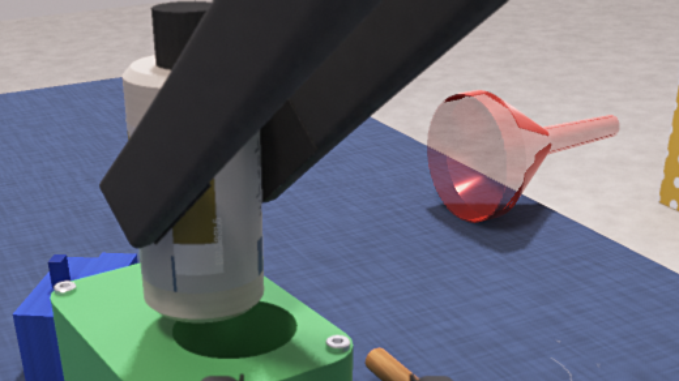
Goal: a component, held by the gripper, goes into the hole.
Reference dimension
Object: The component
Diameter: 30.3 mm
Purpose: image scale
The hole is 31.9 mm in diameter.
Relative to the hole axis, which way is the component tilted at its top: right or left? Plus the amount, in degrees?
Right, 1°
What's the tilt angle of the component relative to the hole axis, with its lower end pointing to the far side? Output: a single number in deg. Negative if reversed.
-1
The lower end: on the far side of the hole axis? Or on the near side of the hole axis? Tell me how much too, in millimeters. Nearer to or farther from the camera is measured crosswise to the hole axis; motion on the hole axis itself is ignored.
Far side, 2.8 mm
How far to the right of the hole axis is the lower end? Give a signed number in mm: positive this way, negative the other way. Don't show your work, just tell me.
-7.1
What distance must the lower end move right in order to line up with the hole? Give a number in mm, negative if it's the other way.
7.1
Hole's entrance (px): (234, 327)
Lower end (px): (204, 299)
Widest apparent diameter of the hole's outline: 125 px
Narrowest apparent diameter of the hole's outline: 59 px
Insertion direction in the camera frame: [0.03, 0.86, 0.52]
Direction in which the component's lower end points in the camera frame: [0.02, 0.87, 0.49]
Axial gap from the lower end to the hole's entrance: 7.1 mm
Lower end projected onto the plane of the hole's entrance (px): (206, 324)
